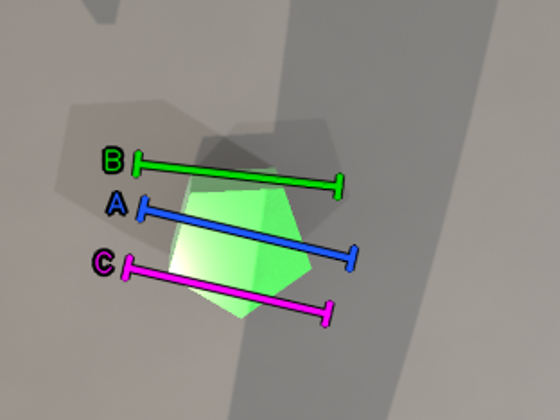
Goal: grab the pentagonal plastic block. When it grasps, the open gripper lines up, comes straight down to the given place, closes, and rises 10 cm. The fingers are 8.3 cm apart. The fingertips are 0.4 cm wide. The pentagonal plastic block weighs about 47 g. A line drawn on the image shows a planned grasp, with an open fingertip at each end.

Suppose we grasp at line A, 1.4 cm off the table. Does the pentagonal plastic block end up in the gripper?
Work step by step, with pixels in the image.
Open fingertips: (142, 208) and (351, 258)
Way in: clear.
The fingers overlap it by 1.4 cm from their tips.
Width at the pads: 4.9 cm
Once gripped, the pads press on it about 10° from head-on.
Weight: about 47 g
Center of mass: (236, 236), 0.3 cm horizontally from the middle of where it's gripped
The pads can hold that.
Answer: Yes.
